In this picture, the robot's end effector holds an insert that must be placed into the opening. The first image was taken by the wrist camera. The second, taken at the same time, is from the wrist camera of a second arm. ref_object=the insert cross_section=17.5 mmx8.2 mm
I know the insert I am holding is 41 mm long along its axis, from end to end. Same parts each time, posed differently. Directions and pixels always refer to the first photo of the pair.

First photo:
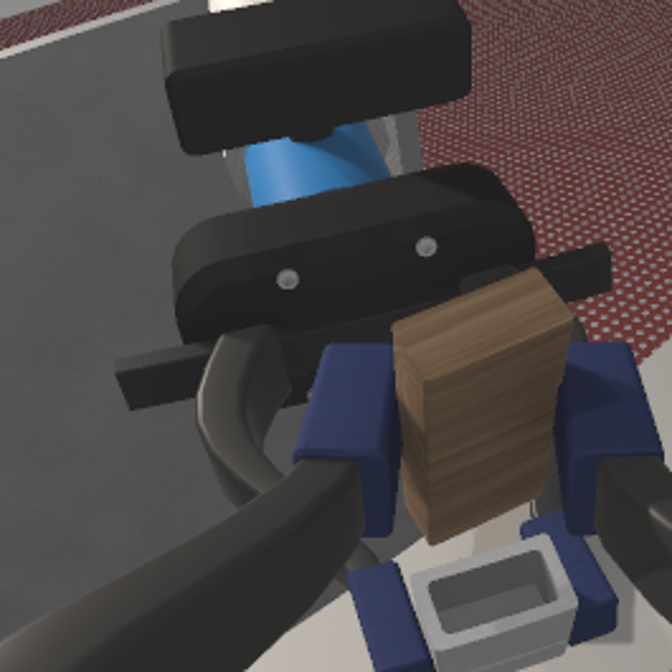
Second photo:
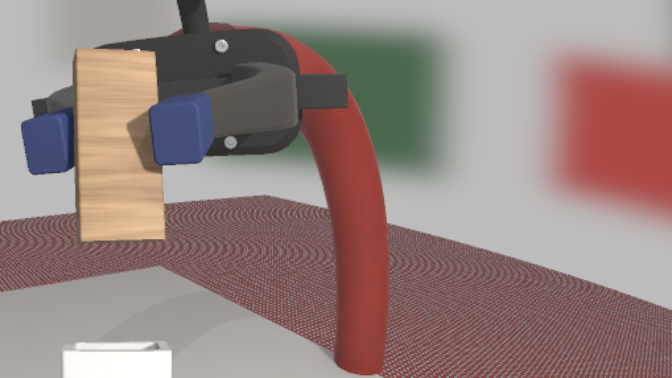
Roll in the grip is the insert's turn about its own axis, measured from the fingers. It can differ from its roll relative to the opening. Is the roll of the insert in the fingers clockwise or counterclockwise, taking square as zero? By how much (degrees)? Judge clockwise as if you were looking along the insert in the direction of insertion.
28 degrees counterclockwise
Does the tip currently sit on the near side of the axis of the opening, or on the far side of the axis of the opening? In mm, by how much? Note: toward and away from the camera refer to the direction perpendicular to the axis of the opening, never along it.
6 mm to the far side
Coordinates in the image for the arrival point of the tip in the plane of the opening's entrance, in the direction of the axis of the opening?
[474, 558]

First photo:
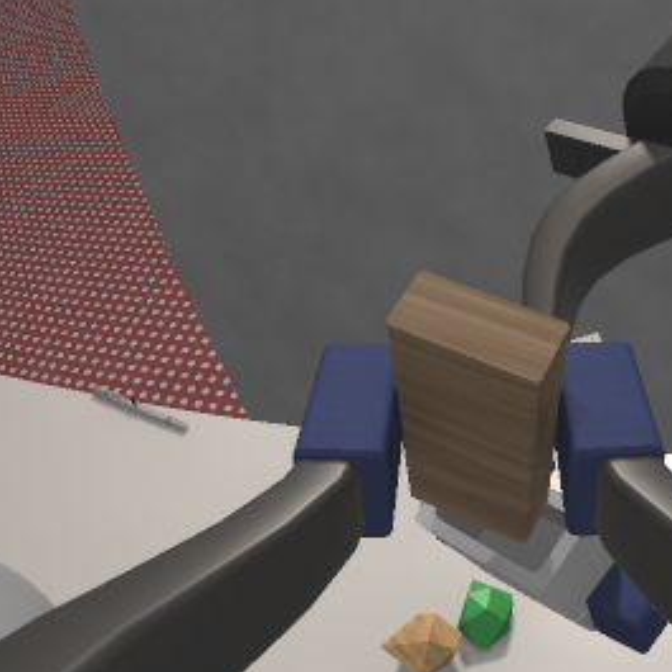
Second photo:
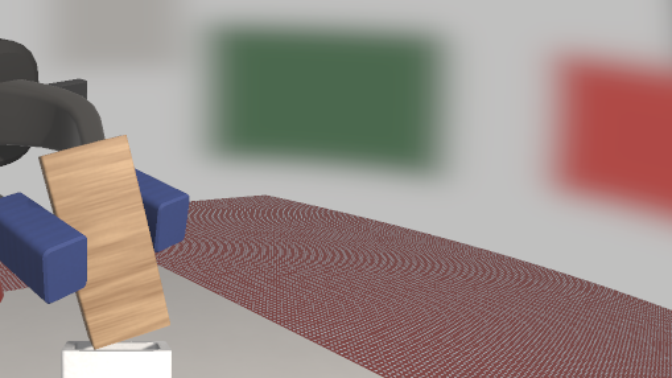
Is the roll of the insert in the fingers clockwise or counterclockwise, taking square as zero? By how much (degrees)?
26 degrees clockwise
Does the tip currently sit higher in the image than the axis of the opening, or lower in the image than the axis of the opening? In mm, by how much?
2 mm higher
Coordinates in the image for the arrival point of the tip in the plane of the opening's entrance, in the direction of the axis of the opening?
[488, 505]

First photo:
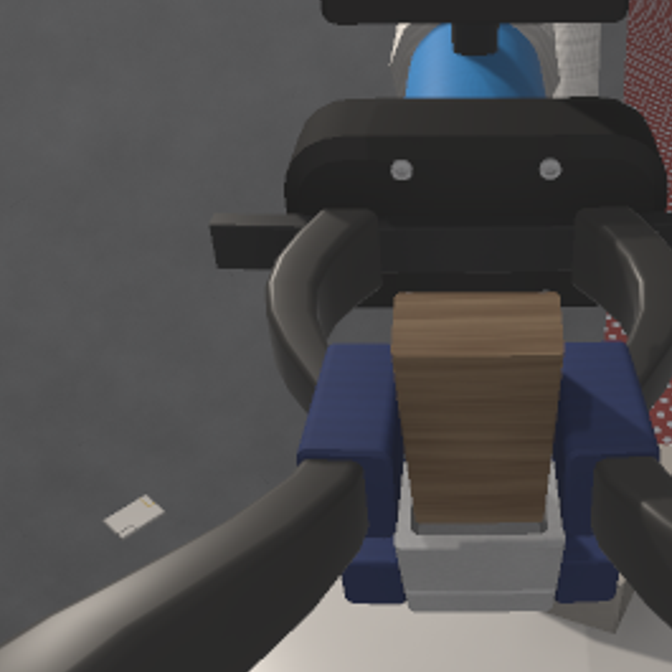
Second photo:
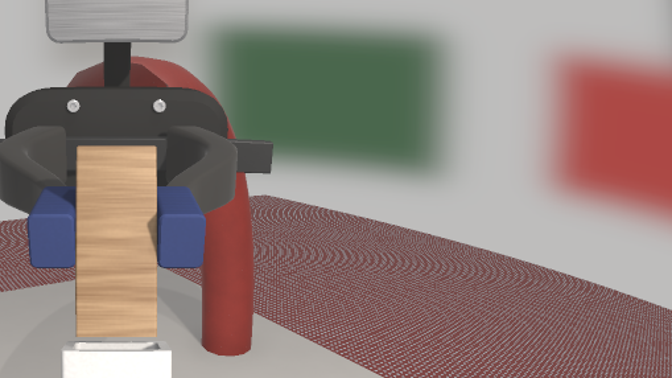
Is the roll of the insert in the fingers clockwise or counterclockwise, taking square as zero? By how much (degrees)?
0 degrees
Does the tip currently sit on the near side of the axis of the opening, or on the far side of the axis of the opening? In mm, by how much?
0 mm
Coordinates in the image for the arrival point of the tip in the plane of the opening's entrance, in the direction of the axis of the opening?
[479, 504]
